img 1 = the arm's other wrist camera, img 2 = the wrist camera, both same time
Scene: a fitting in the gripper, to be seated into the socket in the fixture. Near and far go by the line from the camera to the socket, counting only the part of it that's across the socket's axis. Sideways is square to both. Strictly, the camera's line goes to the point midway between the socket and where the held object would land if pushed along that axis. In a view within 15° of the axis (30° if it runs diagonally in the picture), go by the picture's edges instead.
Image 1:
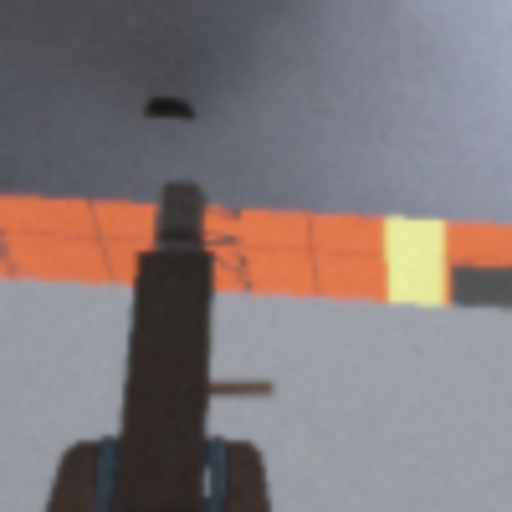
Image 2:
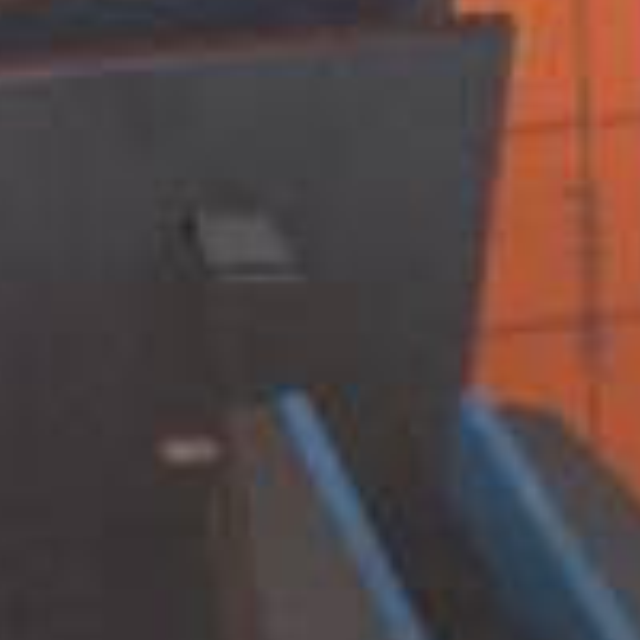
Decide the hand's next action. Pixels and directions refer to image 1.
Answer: Swing the fitting's tail end 7.4° left and 2.3° to the near side, pivoting on its tip. Roll it 2.4° counterclockwise, as seen from its tail end. Move the fitting 3 mm left and 4 mm to the near side. Then push it straight in.
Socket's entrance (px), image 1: (169, 108)
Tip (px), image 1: (181, 189)
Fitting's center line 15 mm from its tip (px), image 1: (171, 331)
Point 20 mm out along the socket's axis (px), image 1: (123, 274)
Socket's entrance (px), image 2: (219, 230)
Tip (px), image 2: (229, 228)
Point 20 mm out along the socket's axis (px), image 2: (358, 453)
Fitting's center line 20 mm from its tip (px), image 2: (336, 445)
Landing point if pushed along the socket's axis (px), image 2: (194, 174)
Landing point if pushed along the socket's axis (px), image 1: (192, 145)
